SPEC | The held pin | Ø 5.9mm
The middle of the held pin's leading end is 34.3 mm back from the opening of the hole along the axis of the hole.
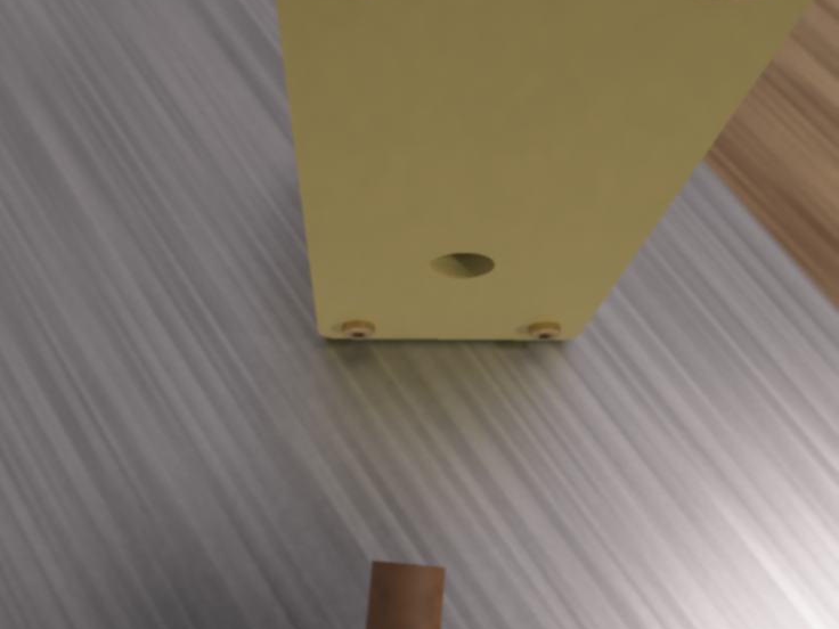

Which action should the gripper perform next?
Swing the held pin's tail end 6° to the right and 5° toward the viewer, pivoting on its tip. Shift the held pin 5.6 mm to the right and 20.3 mm away from the viewer. Then guide it straight in.
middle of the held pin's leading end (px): (408, 564)
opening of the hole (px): (461, 266)
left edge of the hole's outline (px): (428, 267)
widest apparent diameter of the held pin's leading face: 73 px
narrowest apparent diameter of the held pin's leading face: 1 px
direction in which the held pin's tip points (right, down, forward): [0.10, -0.96, 0.27]
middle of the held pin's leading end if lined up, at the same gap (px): (472, 581)
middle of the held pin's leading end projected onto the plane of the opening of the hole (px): (405, 183)
